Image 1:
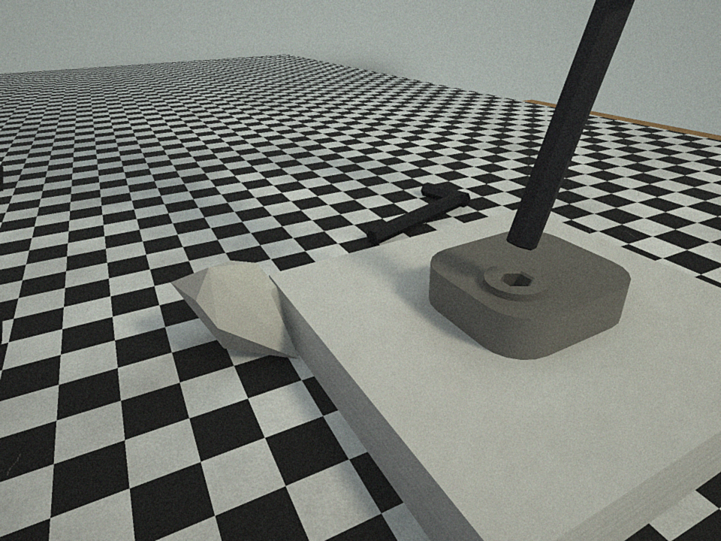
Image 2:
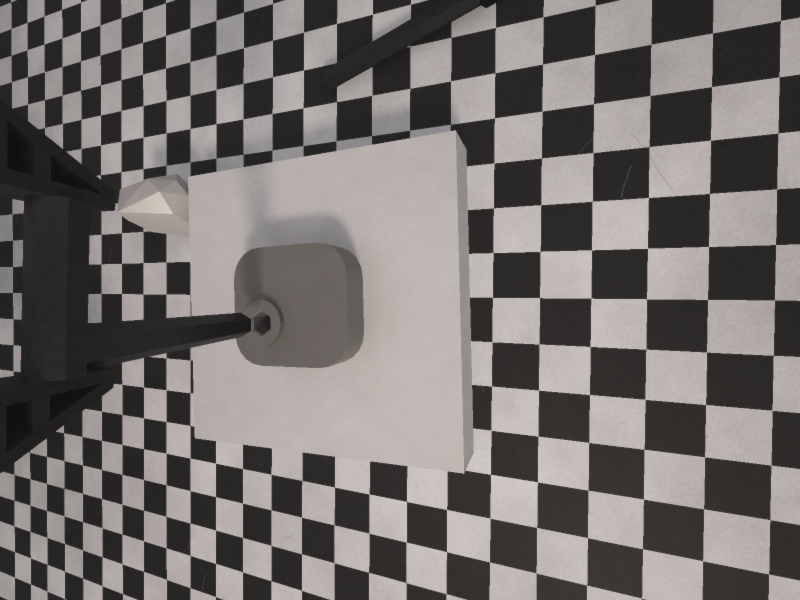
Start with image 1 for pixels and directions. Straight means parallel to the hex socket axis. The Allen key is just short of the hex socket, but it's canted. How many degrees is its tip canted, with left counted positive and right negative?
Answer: +12°

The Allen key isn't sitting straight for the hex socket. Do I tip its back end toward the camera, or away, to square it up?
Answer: Toward

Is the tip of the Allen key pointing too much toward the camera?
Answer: Yes

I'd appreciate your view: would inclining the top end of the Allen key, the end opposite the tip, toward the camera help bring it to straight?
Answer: Yes
